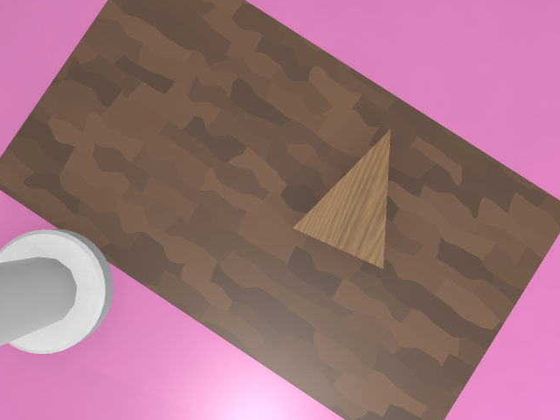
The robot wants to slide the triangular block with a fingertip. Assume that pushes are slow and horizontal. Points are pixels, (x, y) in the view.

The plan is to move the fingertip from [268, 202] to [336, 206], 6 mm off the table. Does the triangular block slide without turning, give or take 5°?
No.
